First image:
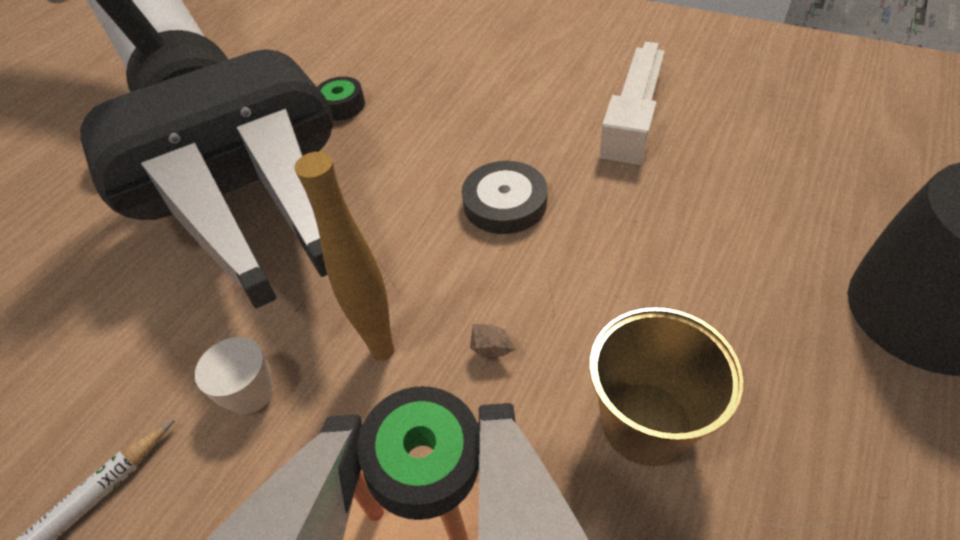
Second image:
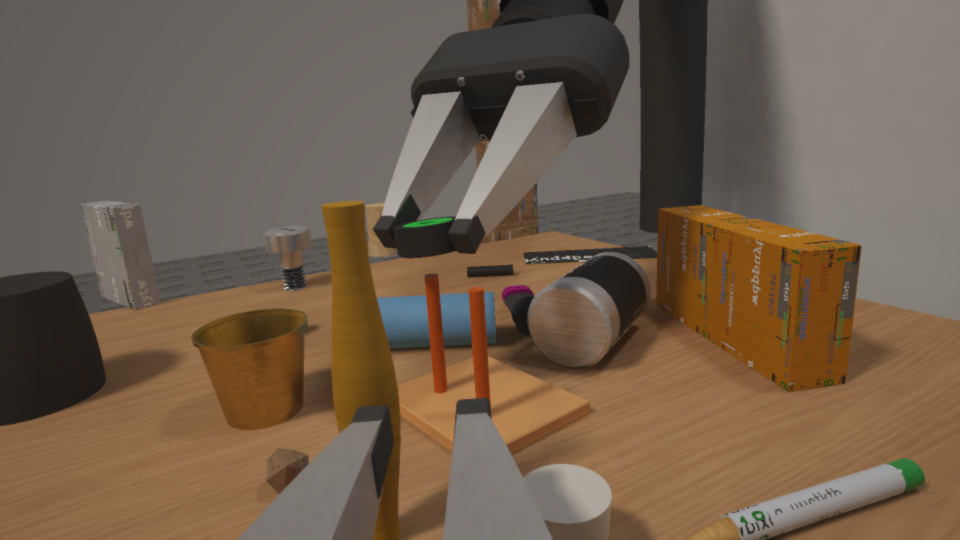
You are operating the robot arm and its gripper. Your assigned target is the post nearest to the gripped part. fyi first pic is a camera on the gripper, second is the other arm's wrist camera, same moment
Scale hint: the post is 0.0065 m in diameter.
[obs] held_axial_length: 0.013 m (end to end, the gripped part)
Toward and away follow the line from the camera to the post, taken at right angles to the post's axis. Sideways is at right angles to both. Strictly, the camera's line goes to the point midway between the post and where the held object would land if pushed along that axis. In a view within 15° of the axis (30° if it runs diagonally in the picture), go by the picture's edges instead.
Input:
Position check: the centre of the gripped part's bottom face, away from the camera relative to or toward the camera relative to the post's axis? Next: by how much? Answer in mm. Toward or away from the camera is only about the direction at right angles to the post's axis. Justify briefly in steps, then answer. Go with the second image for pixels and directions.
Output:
The second image: lower end at (432, 250), post at (431, 275)
The first image: lower end at (422, 461), post at (440, 485)
Let g be the gap along the axis, d the offset away from the second image's camera, and s the offset to the right in the second image
s ≈ 1.3 mm
In the second image it looks 10.9 mm out along the axis: 0.97 g + 0.26 d = 10.9
In the first image it looks 7.7 mm out along the axis: 0.35 g - 0.9 d - 0.28 s = 7.7
Solving: g = 12.4 mm, d = -4.2 mm
=> toward, 4.2 mm
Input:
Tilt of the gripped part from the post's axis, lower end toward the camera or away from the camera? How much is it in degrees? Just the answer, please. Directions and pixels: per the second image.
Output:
toward, 3 deg
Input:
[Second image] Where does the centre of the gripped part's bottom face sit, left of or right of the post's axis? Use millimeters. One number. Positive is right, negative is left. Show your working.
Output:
Lower end at (432, 250), post at (431, 275)
Gap along the axis ≈ 12.4 mm
Pushed straight on, it lands at (434, 277)
Its miss has a component of 2.9 px right
Scale that way ≈ 2.19 px/mm
Offset = 2.9 / 2.19 = 1.3 mm
=> 1.3
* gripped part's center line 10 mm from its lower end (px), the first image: (420, 446)
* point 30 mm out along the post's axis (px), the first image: (425, 442)
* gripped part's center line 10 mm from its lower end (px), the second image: (428, 228)
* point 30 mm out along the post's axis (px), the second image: (425, 210)
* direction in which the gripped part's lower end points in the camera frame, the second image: [0.14, 0.97, 0.20]
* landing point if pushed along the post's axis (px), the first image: (428, 477)
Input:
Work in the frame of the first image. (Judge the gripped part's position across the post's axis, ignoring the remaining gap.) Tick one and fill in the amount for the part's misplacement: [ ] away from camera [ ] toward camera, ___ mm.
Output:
Away from camera, 3.6 mm
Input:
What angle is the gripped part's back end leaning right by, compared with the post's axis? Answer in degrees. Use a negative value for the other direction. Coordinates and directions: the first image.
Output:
5
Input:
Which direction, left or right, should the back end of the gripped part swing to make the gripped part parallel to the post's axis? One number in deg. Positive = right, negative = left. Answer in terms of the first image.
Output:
-5
